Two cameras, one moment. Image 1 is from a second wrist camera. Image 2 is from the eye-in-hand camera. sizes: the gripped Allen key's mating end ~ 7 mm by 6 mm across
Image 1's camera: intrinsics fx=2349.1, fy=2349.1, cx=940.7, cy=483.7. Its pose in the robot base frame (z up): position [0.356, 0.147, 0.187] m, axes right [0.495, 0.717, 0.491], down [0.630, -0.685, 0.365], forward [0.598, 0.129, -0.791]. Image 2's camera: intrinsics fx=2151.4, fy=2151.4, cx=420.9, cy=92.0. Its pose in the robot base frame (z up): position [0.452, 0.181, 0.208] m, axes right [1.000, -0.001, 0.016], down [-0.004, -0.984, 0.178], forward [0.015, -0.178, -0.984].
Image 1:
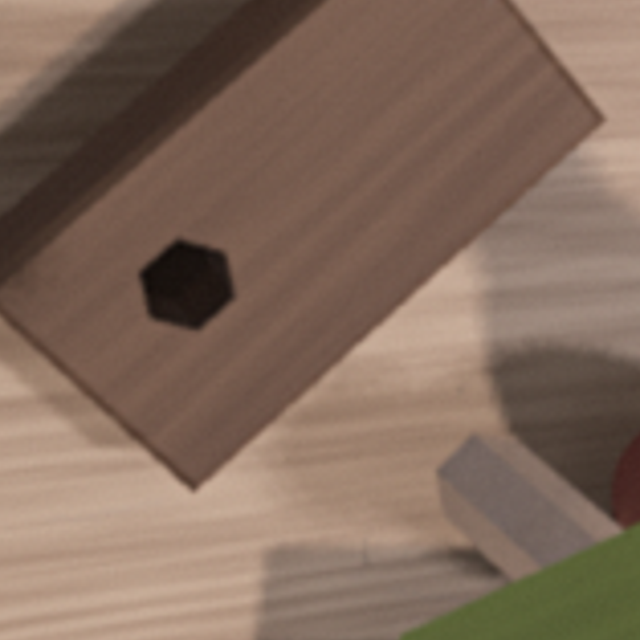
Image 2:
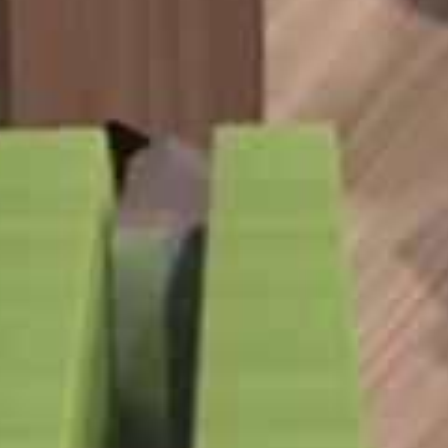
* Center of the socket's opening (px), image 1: (187, 285)
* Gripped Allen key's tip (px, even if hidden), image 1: (478, 475)
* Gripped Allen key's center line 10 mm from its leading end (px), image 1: (544, 535)
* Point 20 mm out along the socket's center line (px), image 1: (255, 370)
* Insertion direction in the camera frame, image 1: [-0.49, -0.36, 0.79]
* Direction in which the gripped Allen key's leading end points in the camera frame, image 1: [-0.57, -0.38, 0.73]
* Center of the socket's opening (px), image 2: (115, 158)
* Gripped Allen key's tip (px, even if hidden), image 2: (171, 178)
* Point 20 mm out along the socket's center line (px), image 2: (86, 208)
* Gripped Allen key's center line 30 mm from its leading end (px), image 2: (165, 257)
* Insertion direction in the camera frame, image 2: [-0.02, -0.18, 0.98]
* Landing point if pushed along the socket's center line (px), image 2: (209, 93)
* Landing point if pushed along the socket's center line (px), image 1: (323, 309)
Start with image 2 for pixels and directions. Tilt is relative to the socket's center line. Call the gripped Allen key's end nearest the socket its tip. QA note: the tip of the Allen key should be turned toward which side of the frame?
Right
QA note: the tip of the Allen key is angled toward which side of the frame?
Left
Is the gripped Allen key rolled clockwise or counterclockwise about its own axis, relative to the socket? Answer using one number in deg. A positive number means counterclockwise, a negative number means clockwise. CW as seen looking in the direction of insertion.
+1
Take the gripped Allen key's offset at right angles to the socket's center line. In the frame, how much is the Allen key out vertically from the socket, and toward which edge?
6.2 mm, toward the top edge
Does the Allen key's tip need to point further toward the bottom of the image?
No
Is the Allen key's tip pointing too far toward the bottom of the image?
Yes
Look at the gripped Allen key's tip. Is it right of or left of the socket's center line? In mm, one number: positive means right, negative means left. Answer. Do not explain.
+8.9
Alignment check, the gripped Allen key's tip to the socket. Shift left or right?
Left
